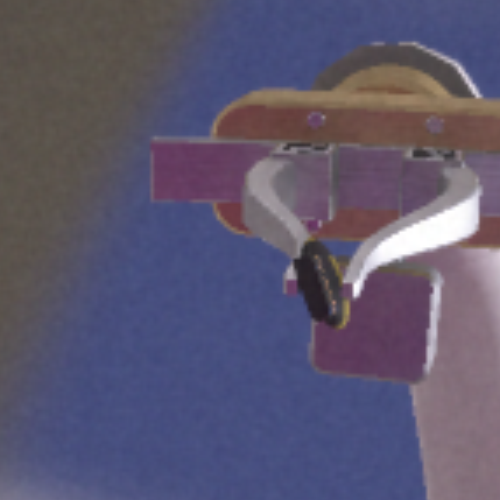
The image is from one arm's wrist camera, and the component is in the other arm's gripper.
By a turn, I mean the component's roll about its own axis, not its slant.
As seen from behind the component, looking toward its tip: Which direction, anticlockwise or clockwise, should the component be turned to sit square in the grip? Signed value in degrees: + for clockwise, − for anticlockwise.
-22

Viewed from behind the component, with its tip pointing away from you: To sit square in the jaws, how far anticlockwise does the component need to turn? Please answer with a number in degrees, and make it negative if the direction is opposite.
22

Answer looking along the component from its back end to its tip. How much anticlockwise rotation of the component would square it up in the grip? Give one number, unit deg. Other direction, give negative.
22
